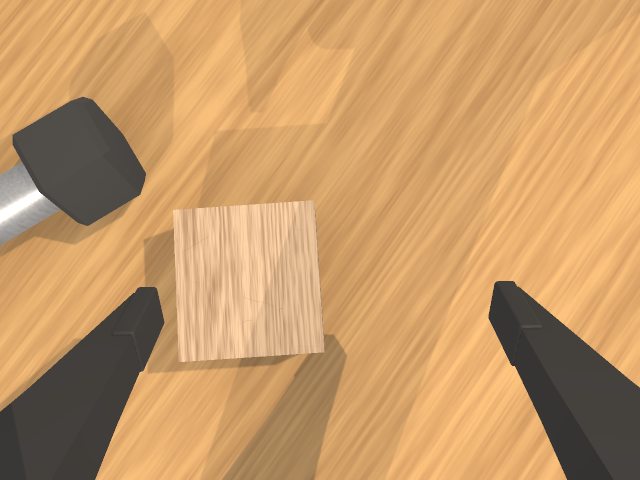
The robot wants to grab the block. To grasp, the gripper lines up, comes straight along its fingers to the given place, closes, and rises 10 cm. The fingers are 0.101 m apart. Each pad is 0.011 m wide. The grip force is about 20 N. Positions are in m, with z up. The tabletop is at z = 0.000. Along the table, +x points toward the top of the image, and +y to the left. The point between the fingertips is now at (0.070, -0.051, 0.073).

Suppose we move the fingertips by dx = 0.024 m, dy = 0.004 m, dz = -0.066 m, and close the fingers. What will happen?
A finger hits the block on the way in.

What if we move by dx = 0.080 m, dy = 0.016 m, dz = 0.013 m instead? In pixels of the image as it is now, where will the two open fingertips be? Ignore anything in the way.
(102, 35) and (442, 27)

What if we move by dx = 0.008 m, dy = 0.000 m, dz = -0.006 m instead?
(169, 279) and (484, 274)

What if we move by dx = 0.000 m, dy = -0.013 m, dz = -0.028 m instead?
(222, 302) and (501, 298)

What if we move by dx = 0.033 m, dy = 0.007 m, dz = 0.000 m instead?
(142, 200) and (463, 194)
